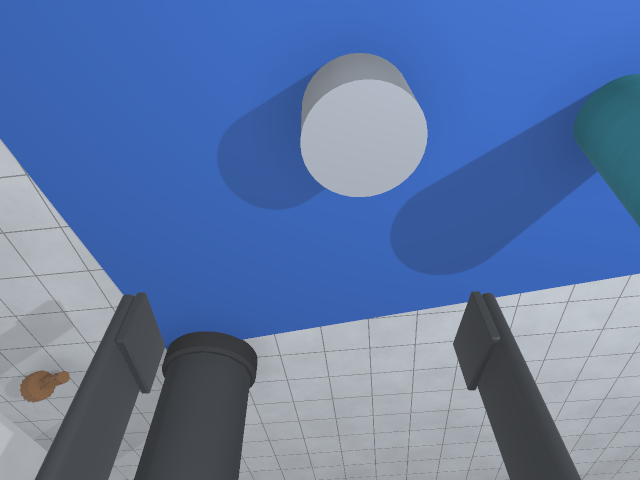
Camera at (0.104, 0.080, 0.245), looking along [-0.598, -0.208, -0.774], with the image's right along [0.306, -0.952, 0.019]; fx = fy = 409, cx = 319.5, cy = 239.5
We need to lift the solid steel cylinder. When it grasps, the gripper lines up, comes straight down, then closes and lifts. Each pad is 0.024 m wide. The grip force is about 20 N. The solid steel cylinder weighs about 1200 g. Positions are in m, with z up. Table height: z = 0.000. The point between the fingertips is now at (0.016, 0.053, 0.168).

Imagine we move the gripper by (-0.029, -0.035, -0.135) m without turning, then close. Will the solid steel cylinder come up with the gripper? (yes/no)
no
